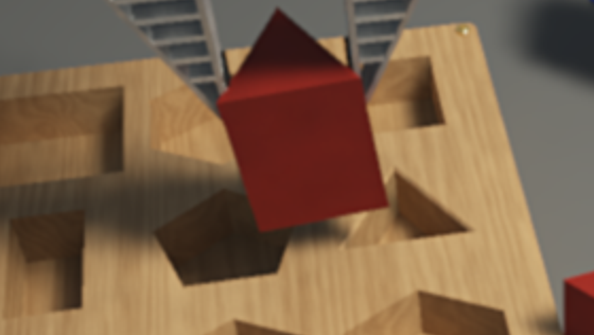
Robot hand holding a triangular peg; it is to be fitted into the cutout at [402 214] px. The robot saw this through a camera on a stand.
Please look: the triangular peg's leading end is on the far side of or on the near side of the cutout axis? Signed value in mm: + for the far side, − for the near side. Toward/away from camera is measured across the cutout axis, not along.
-5
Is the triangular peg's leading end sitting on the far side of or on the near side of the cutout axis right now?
near side
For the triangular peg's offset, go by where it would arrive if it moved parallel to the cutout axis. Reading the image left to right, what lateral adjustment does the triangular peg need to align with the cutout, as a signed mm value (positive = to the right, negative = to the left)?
+26 mm
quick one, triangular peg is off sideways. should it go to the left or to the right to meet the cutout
to the right
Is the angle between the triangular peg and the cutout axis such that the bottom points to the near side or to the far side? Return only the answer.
far side
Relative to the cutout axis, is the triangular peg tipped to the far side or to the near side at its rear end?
near side
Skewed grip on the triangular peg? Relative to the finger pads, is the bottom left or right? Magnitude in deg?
right, 4.3 degrees
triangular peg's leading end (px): [321, 191]
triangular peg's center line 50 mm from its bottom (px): [290, 83]
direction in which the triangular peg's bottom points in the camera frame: [0.03, 0.58, 0.81]
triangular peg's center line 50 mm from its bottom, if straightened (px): [301, 67]
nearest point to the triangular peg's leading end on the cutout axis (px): [398, 173]
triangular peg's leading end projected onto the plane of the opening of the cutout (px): [327, 232]
